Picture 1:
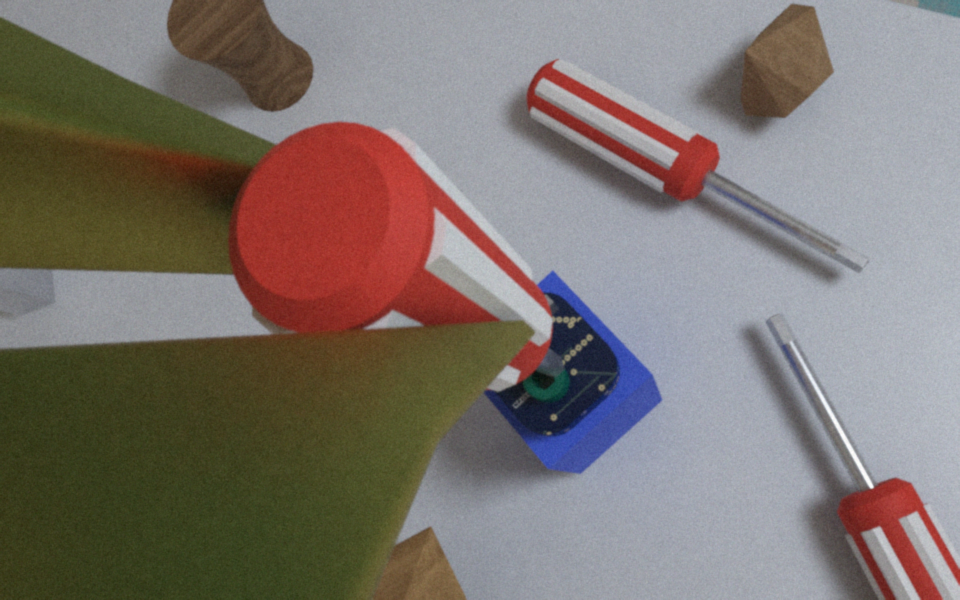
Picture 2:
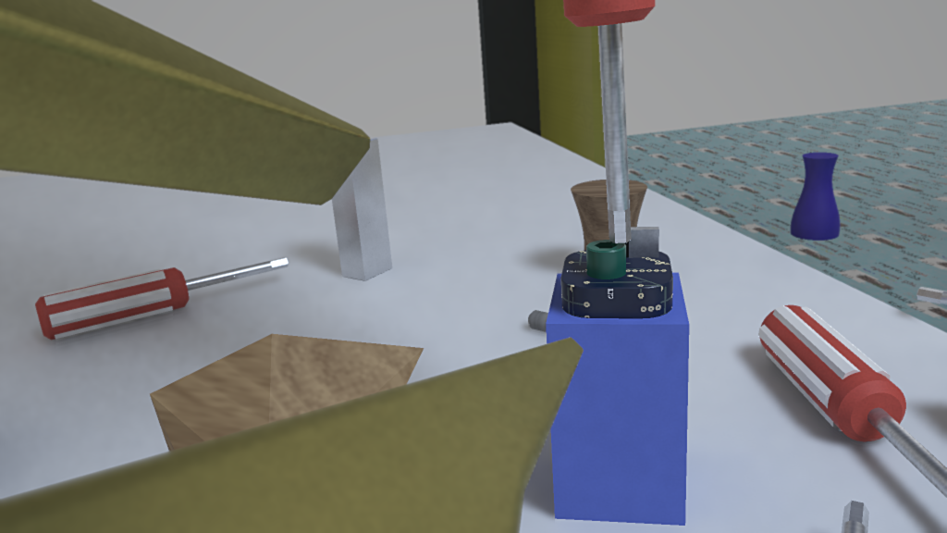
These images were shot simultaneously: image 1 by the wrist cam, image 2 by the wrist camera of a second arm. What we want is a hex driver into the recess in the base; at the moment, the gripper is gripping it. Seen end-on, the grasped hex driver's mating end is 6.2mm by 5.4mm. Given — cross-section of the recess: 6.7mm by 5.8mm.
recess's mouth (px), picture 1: [543, 377]
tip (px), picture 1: [553, 366]
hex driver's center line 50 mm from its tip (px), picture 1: [507, 338]
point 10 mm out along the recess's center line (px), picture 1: [535, 372]
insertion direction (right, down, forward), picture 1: [0.26, 0.23, 0.94]
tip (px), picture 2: [620, 241]
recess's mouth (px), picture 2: [605, 245]
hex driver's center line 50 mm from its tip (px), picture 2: [611, 63]
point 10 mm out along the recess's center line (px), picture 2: [605, 211]
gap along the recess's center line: 1 mm
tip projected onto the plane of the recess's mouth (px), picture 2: [620, 244]
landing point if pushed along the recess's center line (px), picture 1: [554, 366]
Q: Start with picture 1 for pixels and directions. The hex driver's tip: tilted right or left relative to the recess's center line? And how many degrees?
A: right, 1°
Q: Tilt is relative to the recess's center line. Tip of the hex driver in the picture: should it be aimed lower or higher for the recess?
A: lower
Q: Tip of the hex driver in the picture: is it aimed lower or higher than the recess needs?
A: higher
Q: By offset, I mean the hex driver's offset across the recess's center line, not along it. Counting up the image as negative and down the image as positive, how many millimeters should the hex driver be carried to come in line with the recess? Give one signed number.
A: +3 mm
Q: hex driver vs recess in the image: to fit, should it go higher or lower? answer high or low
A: low
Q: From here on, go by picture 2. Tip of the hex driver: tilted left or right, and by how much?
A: Right by 2°
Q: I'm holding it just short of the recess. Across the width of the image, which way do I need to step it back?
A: To the left.
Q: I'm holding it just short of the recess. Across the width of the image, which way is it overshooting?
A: To the right.
